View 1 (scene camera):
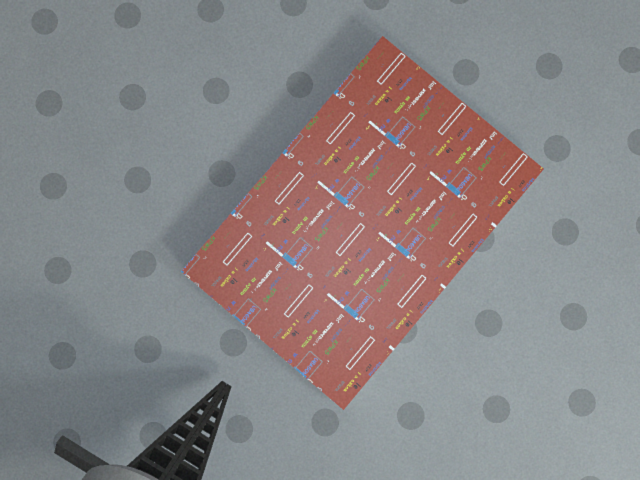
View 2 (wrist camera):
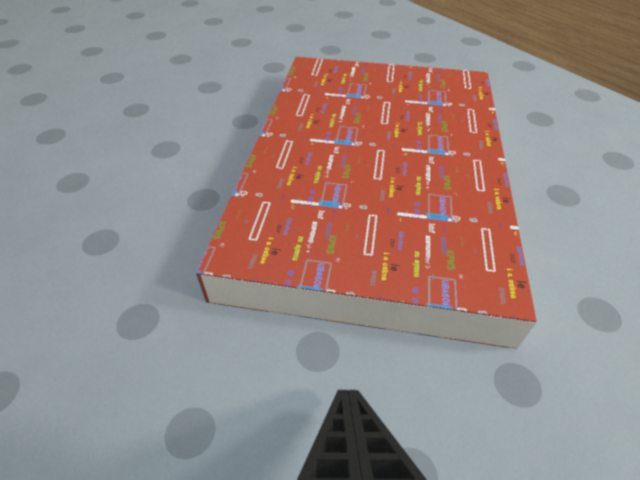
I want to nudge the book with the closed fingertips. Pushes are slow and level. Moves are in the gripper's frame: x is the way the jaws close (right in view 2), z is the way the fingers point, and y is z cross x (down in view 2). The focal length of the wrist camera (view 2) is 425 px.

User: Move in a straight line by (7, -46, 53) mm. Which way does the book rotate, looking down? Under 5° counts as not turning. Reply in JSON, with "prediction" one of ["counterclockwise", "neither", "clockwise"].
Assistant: {"prediction": "neither"}
